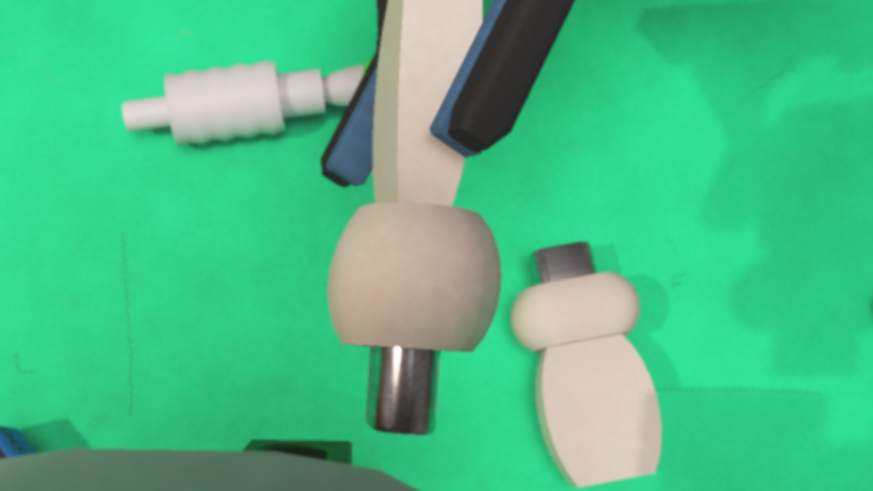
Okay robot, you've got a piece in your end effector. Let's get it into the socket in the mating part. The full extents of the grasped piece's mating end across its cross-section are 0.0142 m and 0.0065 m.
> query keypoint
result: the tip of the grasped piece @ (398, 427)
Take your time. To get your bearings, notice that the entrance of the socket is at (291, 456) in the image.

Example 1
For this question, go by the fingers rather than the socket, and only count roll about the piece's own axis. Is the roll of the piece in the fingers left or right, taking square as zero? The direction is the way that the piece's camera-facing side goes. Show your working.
Across its leading end, its midline runs from (370, 426) to (427, 429)
Square in the fingers, that would run from (372, 427) to (424, 428)
So it's rolled about 18° left
So: left

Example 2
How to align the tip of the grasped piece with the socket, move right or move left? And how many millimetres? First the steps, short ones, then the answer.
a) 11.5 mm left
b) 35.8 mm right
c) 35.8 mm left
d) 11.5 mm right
Leading end at (398, 427), socket at (291, 456)
Gap along the axis ≈ 3.1 mm
Pushed straight in, it lands at (398, 456)
Its miss has a component of 107.3 px right
Scale that way ≈ 9.3 px/mm
Offset = 107.3 / 9.3 = 11.5 mm
So: a

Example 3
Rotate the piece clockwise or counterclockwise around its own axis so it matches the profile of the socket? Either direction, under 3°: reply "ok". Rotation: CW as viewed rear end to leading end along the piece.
clockwise

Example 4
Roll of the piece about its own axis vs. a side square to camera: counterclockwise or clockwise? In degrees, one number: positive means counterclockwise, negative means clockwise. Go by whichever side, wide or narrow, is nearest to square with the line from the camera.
+8

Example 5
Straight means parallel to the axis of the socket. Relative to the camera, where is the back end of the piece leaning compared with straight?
Away from the camera

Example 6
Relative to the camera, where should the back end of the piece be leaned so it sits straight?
Toward the camera

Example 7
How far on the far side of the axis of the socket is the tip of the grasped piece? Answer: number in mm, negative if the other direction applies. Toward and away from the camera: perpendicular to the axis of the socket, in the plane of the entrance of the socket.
+0.2

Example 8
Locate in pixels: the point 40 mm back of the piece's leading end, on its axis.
(421, 58)

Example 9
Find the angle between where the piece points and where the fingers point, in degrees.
23°

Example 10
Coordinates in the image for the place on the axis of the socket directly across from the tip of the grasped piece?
(291, 427)
